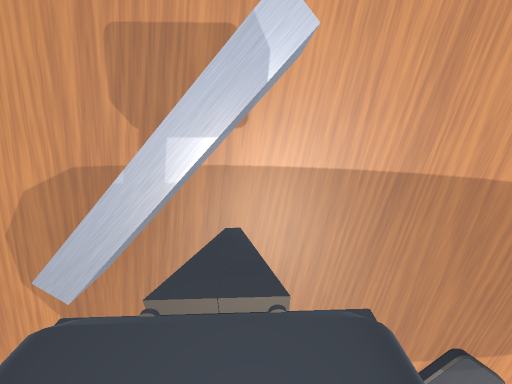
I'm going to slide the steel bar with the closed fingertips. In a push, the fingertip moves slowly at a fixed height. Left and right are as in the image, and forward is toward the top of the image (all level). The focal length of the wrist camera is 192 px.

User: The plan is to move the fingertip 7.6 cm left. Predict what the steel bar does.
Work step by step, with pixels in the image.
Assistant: The push goes from (233, 230) to (98, 232).
In the image, it goes mostly left.
The center of mass is at (167, 168).
The push's line passes below the center of mass.
Pushing left, below the center of mass, turns it clockwise.
Answer: It slides, and turns clockwise by about 15° (seen from above).
